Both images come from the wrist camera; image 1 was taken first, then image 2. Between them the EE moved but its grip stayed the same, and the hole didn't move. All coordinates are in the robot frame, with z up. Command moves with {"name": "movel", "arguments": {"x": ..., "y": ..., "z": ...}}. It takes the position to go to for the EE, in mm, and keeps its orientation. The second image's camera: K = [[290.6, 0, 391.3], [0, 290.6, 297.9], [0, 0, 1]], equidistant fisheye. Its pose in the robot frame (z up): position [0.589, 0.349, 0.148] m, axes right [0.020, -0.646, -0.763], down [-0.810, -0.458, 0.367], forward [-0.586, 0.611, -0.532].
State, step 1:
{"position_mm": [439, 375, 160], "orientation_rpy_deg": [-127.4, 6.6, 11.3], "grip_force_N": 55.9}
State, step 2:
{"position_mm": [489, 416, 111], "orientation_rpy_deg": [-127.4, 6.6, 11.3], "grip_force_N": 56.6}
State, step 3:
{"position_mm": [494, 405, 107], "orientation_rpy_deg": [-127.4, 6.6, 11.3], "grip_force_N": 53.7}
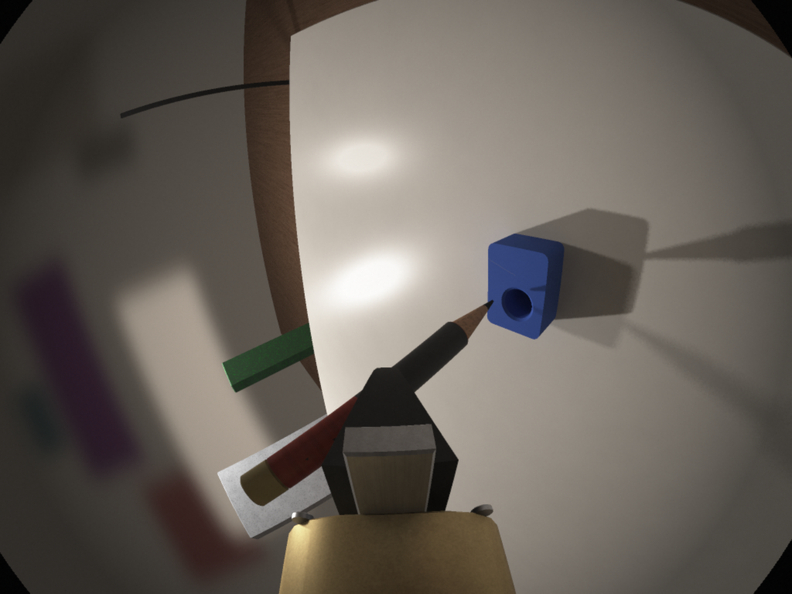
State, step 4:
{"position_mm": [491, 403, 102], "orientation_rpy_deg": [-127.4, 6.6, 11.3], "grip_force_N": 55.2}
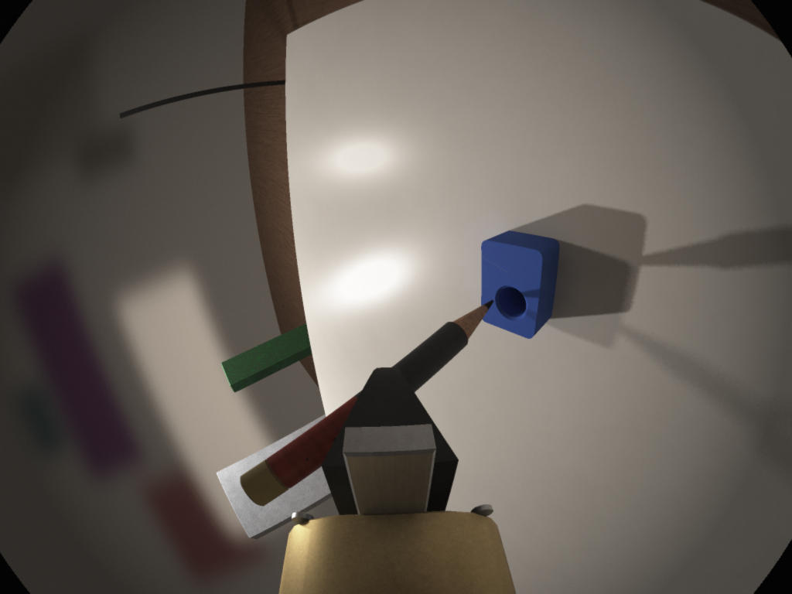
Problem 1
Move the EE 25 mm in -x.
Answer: {"name": "movel", "arguments": {"x": 466, "y": 403, "z": 102}}

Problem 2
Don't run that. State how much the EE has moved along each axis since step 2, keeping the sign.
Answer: [2, -13, -9]

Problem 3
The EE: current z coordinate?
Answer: 102
